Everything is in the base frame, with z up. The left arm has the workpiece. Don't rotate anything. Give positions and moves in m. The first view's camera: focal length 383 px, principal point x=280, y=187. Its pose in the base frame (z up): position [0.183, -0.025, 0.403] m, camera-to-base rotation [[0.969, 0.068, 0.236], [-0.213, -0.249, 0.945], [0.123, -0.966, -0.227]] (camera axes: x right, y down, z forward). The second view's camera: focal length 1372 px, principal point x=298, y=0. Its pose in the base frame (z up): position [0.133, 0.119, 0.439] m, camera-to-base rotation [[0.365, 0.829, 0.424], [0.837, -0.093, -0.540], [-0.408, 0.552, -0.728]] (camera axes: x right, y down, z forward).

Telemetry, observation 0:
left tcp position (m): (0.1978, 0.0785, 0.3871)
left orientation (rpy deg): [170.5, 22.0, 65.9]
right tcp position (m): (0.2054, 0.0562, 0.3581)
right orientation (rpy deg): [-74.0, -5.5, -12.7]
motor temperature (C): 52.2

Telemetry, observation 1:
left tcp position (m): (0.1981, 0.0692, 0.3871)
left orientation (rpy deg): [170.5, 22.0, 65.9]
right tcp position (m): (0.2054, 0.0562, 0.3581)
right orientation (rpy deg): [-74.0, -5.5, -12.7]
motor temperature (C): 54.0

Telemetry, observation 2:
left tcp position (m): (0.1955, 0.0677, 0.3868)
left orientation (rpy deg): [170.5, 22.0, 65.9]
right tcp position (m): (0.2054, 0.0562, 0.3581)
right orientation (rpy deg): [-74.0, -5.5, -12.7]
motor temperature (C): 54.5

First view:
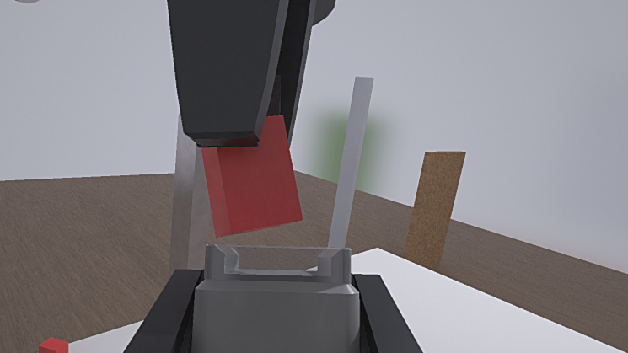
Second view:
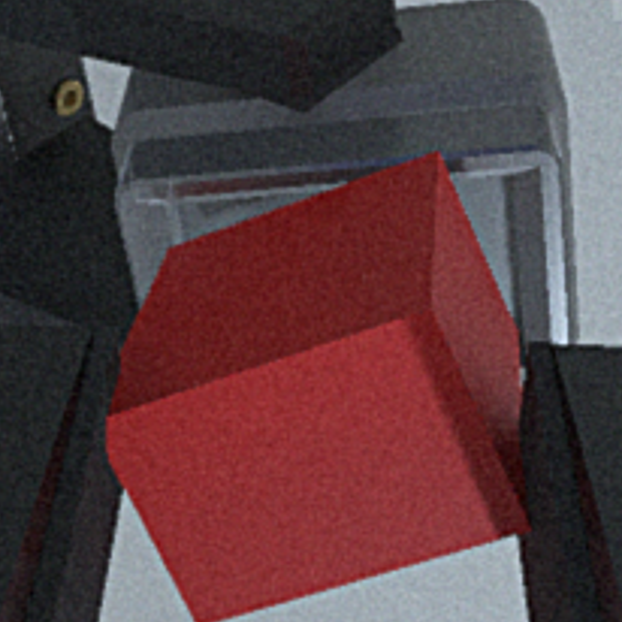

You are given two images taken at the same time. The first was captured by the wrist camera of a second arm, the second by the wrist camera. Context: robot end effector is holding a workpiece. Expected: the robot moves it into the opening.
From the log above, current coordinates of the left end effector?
(0.1955, 0.0677, 0.3868)
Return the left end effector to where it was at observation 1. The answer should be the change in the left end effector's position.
(0.0026, 0.0015, 0.0003)
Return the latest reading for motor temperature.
54.5 C
